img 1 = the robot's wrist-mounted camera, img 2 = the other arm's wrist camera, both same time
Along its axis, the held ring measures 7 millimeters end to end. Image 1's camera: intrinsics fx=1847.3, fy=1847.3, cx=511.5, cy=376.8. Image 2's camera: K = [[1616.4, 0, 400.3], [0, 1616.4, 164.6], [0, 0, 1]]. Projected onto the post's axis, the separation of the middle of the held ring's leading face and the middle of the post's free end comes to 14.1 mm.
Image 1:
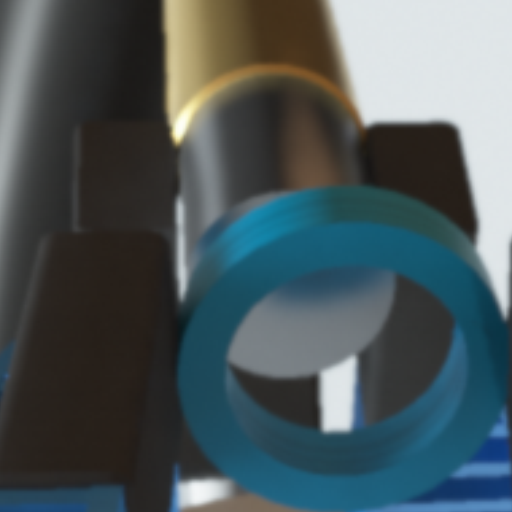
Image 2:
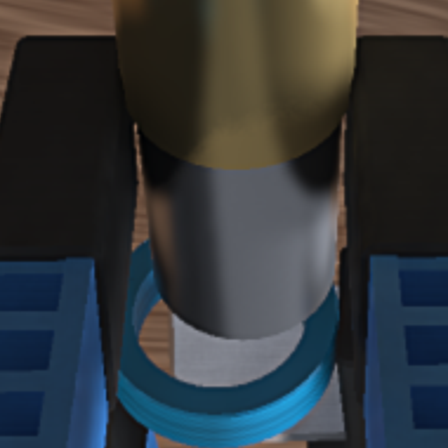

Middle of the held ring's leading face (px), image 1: (339, 331)
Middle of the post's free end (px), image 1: (290, 286)
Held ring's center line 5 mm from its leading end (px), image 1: (345, 362)
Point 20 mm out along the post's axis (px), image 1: (308, 404)
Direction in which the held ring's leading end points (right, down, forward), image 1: [-0.17, -0.50, 0.85]
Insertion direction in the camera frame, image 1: [-0.17, -0.50, 0.85]
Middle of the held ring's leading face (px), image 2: (220, 311)
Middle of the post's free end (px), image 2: (244, 262)
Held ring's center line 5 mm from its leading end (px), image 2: (221, 336)
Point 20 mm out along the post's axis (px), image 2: (247, 365)
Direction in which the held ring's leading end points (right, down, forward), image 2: [0.06, -0.61, -0.79]
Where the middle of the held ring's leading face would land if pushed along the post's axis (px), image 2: (216, 236)
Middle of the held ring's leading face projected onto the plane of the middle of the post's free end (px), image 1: (324, 253)
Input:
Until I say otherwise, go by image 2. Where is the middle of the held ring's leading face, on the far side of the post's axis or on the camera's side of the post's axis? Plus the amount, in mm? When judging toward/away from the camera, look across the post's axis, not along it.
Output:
Far side, 3.3 mm
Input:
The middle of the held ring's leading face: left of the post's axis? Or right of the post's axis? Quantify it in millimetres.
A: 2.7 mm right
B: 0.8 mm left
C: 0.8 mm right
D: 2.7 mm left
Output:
D
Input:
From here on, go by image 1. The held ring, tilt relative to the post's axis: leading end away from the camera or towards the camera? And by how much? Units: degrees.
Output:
0°
